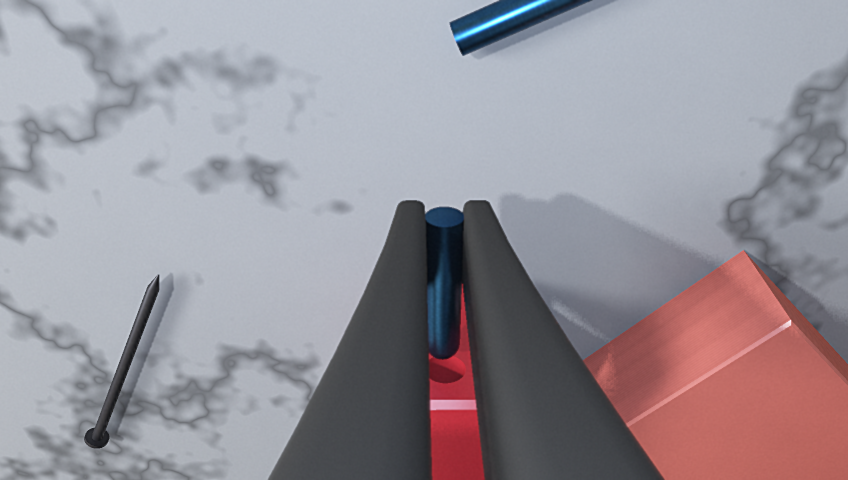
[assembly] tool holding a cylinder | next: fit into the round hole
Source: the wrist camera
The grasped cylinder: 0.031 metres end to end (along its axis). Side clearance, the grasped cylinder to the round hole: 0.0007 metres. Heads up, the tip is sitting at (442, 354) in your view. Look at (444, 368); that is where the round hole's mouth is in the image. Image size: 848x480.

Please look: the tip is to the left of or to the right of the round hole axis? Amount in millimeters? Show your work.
Tip at (442, 354), round hole at (444, 368)
Gap along the axis ≈ 3.0 mm
Pushed straight in, it lands at (442, 366)
Its miss has a component of 2.8 px to the left
Scale that way ≈ 5.15 px/mm
Offset = 2.8 / 5.15 = 0.5 mm
Answer: left, 0.5 mm
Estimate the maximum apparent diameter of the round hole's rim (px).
42 px
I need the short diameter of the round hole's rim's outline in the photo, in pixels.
28 px
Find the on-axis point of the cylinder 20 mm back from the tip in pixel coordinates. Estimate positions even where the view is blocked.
(443, 270)
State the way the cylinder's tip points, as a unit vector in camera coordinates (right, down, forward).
[0.00, 0.84, 0.55]
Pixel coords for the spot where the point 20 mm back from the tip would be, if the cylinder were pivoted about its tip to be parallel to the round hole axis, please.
(443, 269)
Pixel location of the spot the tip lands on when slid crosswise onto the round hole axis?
(445, 357)
